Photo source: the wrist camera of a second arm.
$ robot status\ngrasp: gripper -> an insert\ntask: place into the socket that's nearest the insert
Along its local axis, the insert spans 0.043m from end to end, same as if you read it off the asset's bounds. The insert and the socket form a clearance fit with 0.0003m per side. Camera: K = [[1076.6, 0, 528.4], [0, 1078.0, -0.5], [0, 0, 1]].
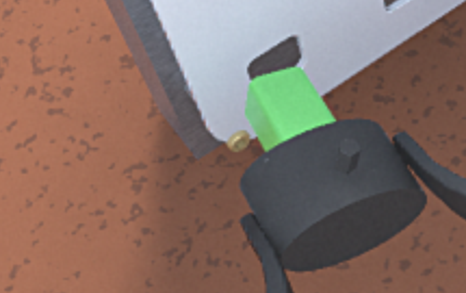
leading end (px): (273, 90)
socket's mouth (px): (277, 65)
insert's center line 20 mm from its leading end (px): (309, 151)
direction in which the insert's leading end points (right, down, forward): [-0.54, -0.66, 0.52]
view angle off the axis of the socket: 56°
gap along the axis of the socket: 7.8 mm
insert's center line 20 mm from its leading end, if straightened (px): (320, 145)
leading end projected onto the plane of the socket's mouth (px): (255, 70)

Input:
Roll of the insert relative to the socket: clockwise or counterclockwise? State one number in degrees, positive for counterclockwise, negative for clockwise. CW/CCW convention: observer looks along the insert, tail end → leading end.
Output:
-18

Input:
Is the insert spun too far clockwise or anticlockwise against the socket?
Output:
clockwise

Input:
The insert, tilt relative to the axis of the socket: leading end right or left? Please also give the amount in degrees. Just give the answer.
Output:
right, 8°

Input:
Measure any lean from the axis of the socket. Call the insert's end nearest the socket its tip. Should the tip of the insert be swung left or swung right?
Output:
It should be swung left.

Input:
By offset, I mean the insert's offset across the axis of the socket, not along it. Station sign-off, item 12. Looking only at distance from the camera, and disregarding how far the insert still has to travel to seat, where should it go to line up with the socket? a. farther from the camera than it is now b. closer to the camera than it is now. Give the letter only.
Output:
a

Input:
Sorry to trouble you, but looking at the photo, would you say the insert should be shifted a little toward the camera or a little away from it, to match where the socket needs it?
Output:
away

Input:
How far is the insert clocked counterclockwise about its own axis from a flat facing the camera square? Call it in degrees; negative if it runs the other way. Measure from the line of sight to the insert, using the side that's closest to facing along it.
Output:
-25

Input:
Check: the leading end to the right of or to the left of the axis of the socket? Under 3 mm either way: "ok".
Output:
left

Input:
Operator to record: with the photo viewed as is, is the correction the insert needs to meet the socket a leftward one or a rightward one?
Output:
Rightward

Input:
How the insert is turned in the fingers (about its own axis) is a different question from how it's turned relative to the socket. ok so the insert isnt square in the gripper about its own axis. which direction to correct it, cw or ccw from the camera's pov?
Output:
ccw

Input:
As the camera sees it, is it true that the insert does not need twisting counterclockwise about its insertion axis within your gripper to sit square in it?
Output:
No
